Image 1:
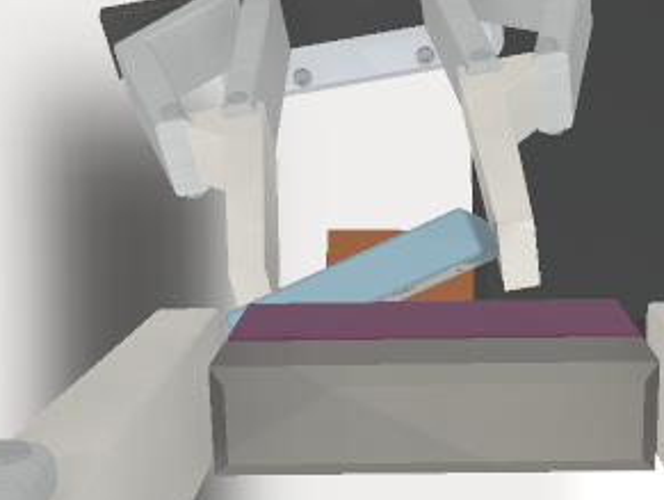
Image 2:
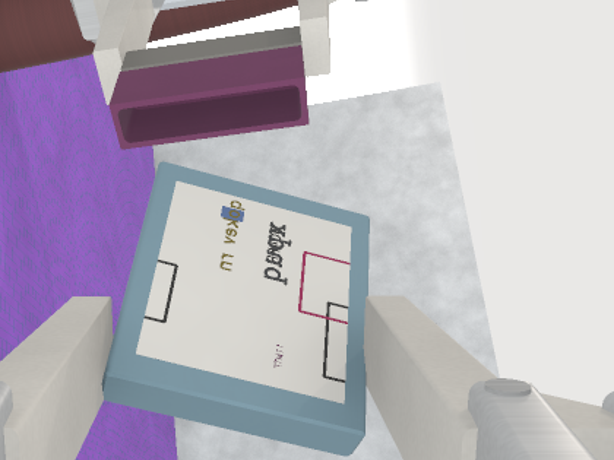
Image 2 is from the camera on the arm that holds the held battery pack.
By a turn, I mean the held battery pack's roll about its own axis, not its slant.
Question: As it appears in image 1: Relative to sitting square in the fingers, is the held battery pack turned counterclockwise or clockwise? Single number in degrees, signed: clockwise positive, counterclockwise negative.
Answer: -14
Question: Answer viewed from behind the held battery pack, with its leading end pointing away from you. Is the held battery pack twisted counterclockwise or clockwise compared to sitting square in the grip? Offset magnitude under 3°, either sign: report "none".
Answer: Clockwise
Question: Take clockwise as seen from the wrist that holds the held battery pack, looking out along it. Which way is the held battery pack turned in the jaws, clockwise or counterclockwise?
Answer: Clockwise
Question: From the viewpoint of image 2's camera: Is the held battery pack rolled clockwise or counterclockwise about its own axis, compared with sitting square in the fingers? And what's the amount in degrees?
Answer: Clockwise, 14°
